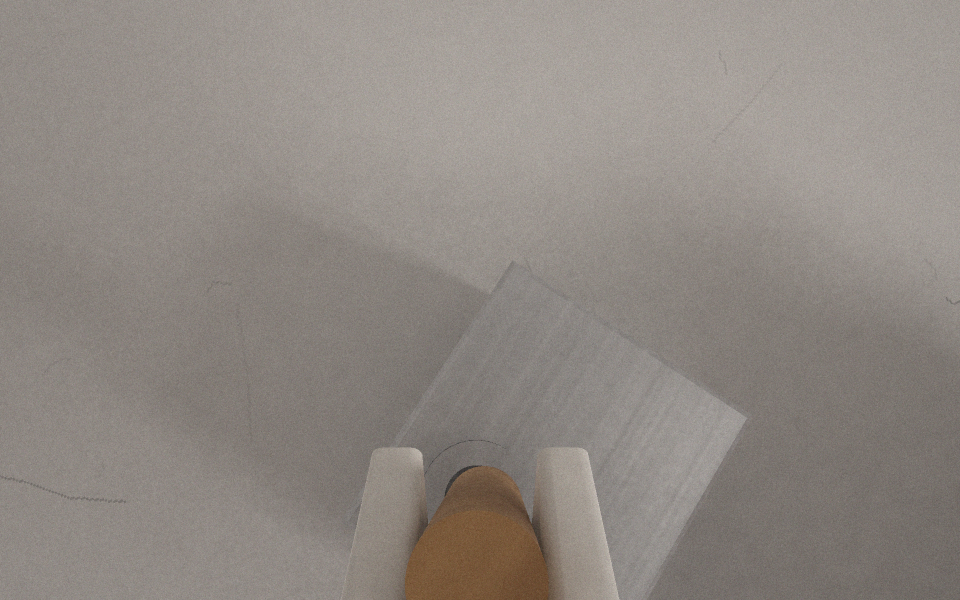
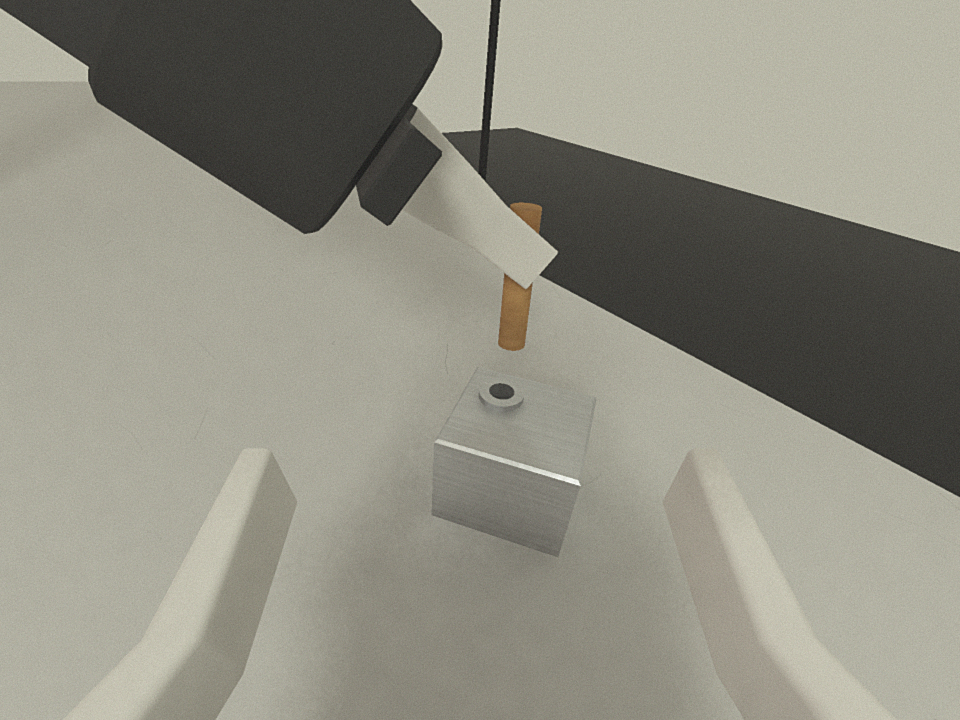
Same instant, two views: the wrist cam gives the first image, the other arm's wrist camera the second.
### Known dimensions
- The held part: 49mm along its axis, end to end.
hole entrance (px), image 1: (476, 497)
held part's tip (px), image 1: (484, 504)
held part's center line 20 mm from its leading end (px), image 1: (482, 526)
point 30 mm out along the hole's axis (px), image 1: (488, 522)
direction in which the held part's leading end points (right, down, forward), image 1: [0.02, 0.15, 0.99]
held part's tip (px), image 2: (511, 343)
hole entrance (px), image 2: (501, 391)
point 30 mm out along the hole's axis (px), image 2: (510, 325)
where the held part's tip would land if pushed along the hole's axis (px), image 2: (504, 390)
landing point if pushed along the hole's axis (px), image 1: (476, 489)
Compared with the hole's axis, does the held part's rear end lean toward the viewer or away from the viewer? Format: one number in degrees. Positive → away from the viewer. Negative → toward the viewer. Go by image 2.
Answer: +3
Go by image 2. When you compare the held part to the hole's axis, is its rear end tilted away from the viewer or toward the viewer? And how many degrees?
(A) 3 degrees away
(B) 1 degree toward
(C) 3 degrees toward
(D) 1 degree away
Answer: A
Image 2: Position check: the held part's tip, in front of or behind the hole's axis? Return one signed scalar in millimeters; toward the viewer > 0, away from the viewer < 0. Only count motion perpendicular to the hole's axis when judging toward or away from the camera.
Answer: 0
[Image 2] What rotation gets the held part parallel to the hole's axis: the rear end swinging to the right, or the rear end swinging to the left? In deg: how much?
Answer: 2 degrees right
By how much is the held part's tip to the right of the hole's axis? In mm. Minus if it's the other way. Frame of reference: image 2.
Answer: +1
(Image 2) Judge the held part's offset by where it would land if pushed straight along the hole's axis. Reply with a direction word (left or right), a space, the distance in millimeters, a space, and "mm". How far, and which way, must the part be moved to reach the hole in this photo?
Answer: left 1 mm
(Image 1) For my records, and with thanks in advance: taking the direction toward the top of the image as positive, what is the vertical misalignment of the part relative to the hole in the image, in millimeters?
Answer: +1 mm
